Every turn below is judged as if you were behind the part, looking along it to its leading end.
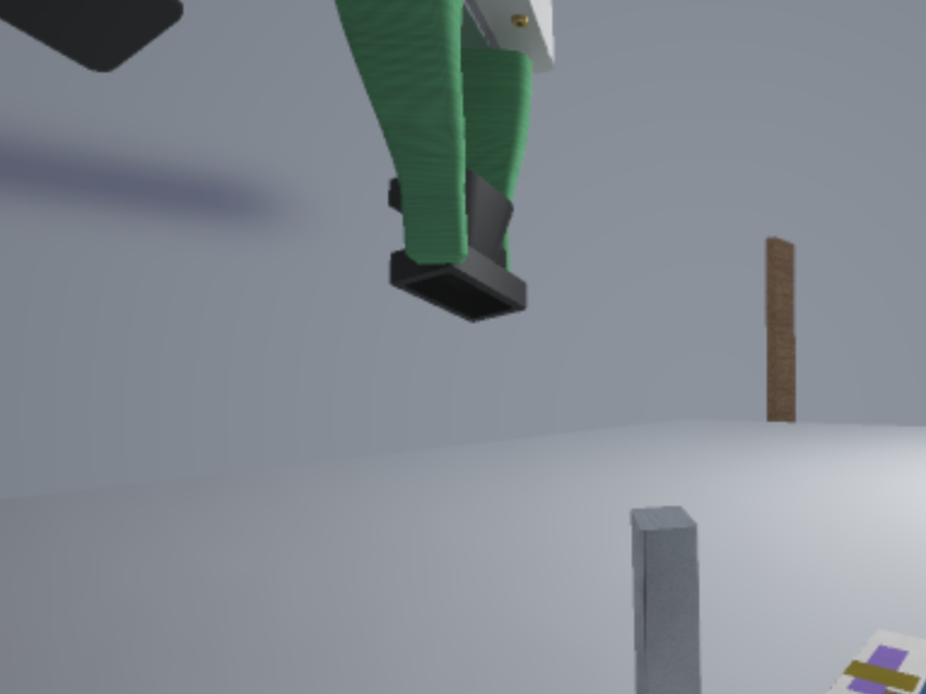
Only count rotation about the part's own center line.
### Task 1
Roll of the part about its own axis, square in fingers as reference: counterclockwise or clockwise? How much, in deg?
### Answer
Clockwise, 23°
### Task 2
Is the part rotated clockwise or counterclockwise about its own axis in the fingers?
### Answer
Clockwise
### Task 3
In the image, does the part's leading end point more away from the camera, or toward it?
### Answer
Toward
